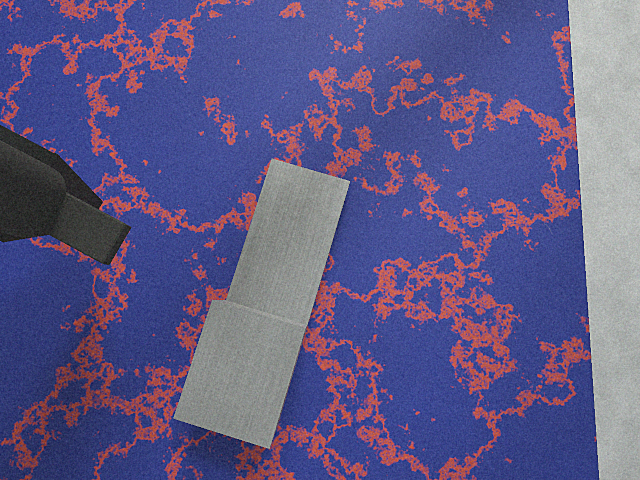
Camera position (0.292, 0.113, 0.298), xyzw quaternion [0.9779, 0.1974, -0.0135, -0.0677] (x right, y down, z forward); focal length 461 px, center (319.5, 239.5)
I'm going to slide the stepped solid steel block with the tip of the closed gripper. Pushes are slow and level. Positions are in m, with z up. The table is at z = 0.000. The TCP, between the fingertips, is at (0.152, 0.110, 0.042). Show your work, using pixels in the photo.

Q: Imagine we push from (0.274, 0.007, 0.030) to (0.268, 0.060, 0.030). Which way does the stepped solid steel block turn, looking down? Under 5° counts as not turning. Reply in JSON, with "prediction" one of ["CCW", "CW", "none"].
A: Center of mass: (260, 327)
Path: (214, 471) to (243, 375)
The line of the push goes through the center of mass.
That leaves almost no lever to turn it.
Answer: {"prediction": "none"}
